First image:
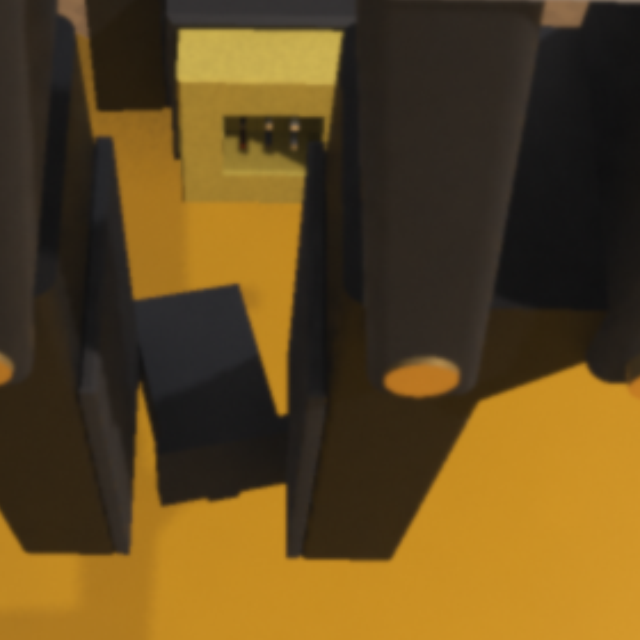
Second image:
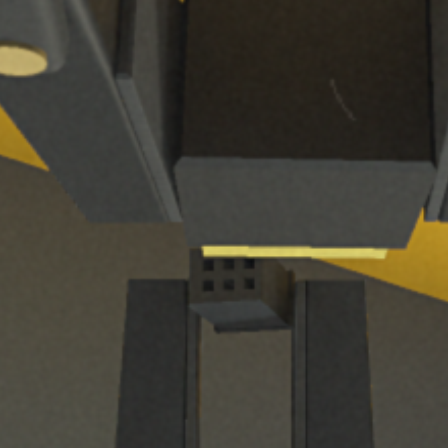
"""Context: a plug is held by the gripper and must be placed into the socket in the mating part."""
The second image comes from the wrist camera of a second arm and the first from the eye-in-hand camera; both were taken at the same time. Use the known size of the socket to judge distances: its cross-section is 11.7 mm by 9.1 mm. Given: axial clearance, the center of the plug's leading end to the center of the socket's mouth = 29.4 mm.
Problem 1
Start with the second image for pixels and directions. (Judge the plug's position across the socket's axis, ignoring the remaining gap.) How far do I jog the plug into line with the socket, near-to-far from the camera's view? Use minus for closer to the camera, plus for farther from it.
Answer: +4 mm
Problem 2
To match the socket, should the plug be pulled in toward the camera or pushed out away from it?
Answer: Pushed out
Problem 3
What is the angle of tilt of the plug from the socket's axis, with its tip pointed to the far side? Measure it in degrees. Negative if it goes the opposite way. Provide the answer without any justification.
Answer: -1
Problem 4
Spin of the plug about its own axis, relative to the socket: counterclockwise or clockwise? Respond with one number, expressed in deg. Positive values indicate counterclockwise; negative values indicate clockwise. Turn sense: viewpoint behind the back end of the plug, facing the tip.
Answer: -1
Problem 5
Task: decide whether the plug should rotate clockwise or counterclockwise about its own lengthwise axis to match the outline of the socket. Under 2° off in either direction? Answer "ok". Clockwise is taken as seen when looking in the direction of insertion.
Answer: ok
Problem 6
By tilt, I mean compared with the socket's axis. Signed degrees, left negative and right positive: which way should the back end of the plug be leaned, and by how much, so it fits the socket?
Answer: -14°
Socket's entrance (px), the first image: (272,146)
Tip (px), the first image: (184,317)
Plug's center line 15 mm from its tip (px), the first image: (216,436)
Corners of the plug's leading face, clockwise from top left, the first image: (128,298), (238,280), (236,334), (132,352)
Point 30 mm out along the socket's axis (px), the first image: (272,347)
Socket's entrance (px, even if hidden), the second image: (295,182)
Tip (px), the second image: (225,274)
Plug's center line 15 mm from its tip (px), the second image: (250,297)
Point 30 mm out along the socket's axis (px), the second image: (288,251)
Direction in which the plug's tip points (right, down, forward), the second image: [-0.18, -0.34, -0.92]
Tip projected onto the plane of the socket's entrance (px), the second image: (220,210)
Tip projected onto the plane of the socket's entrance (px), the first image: (194,119)
